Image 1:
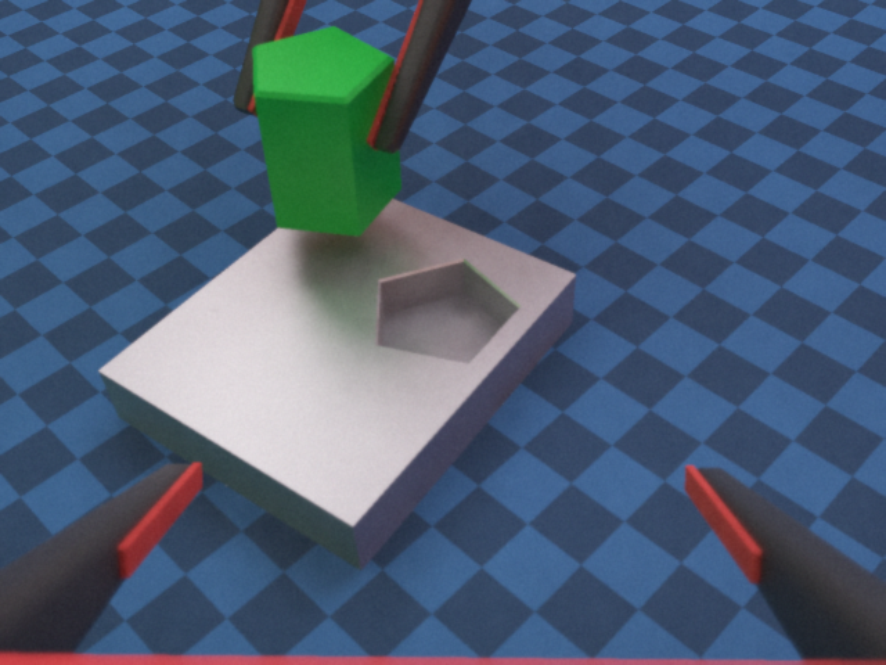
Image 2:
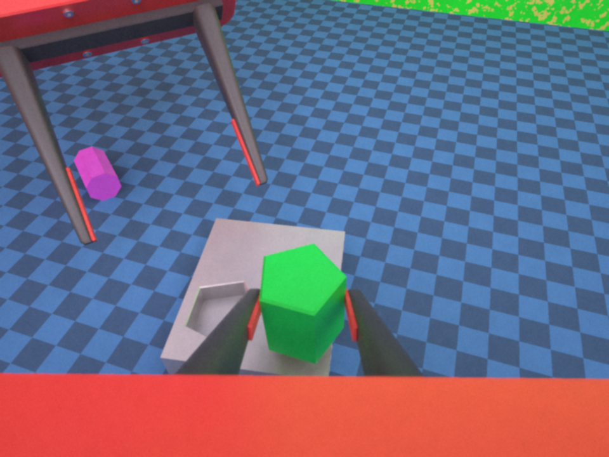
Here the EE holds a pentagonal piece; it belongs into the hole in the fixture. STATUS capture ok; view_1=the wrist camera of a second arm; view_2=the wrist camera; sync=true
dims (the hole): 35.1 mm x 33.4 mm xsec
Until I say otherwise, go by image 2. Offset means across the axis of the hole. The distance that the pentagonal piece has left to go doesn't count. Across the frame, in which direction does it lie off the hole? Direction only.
right
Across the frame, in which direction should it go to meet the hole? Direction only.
left
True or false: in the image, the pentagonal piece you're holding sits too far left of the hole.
False
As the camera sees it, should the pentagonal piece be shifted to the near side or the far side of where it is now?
the far side
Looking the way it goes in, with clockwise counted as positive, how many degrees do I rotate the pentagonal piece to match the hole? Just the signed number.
+8
